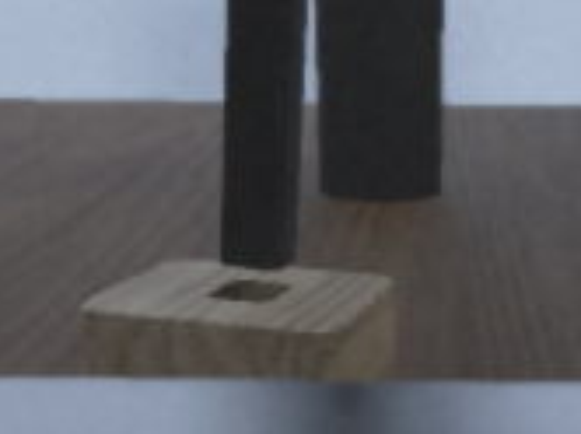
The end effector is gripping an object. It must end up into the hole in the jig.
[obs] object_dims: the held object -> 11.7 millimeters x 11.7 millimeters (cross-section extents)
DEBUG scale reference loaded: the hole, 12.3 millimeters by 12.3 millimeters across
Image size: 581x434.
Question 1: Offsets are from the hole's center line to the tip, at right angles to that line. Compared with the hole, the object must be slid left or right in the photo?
Left

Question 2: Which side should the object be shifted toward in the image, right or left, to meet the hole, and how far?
Left, 1.6 mm

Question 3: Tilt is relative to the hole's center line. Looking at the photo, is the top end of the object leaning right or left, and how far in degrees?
Right, 4°

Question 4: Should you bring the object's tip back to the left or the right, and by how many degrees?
The right, 4°
